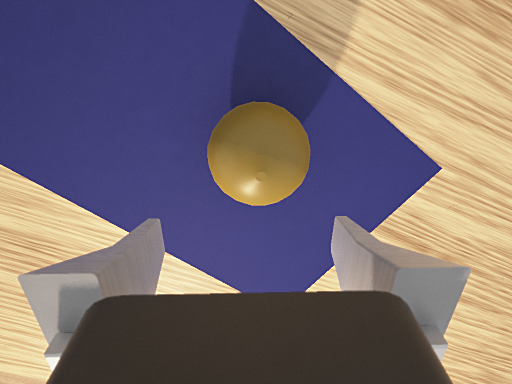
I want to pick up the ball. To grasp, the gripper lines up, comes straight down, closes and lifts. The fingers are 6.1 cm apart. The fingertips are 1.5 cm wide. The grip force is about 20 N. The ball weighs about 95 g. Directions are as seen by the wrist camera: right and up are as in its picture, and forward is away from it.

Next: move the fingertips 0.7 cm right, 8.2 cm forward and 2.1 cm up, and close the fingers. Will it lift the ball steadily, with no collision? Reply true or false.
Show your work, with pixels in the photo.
Open fingertips: [213, 183] and [311, 182]
Their height above the table: 5.5 cm
Way in: clear.
The fingers overlap it by 1.2 cm from their tips.
They meet a corner or a slope.
That's too steep for friction to hold.
Answer: false

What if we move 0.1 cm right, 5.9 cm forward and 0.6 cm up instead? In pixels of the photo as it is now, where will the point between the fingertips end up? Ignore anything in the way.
[252, 208]

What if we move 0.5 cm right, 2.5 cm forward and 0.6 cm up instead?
[261, 213]

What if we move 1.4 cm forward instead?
[249, 229]
